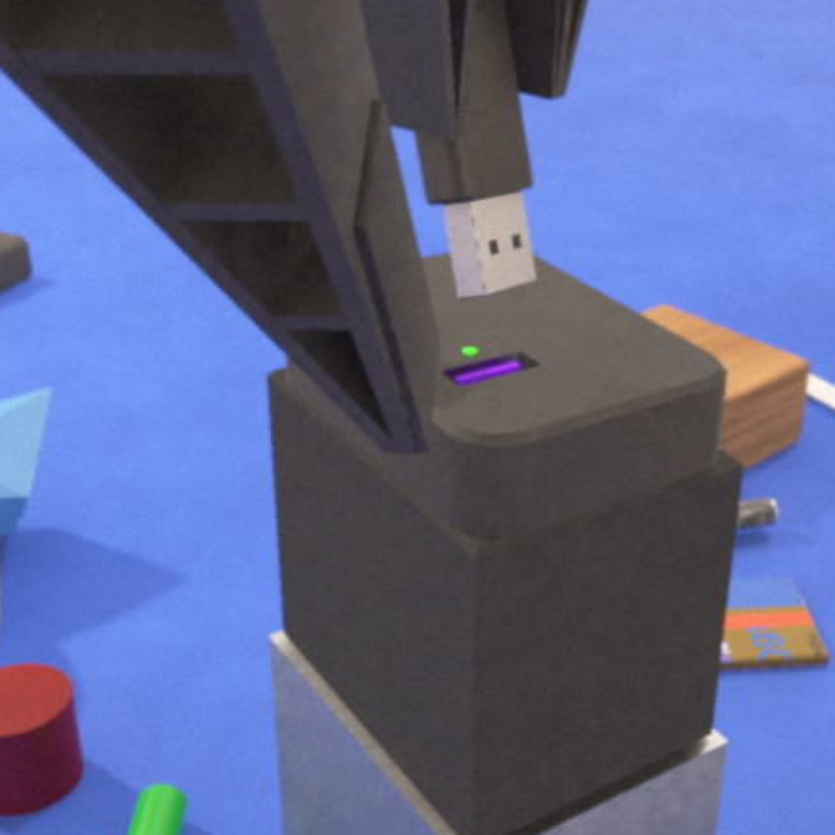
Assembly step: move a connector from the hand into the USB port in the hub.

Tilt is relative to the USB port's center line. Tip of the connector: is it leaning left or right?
Right.
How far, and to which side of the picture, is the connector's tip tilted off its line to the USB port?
11° to the right
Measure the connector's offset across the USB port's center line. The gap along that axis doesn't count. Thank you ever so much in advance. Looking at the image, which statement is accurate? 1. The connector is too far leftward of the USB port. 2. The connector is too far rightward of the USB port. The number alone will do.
2
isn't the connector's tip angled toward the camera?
yes
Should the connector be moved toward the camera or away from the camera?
toward the camera
